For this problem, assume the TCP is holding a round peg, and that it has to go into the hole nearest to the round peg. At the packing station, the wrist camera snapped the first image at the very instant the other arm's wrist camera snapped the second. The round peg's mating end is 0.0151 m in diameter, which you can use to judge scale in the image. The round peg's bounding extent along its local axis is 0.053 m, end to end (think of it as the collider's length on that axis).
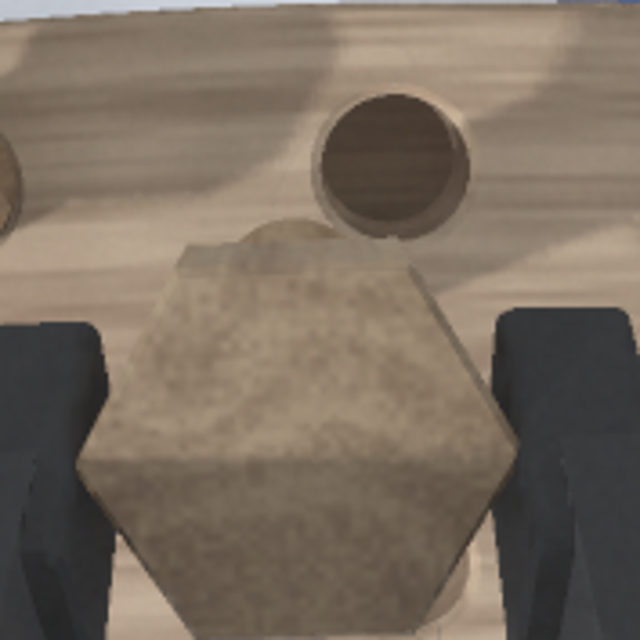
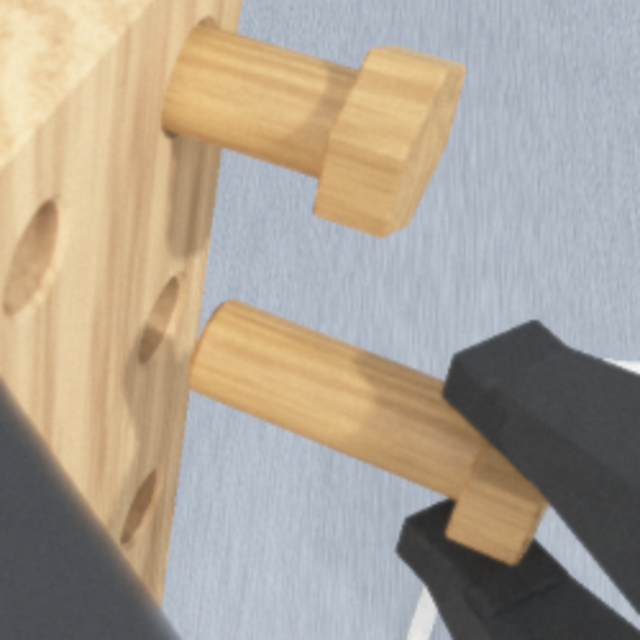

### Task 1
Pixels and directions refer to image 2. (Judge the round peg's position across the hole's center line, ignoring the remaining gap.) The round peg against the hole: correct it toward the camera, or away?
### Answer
away

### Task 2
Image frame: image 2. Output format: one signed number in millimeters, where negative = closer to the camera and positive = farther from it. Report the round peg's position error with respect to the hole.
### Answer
-15.0
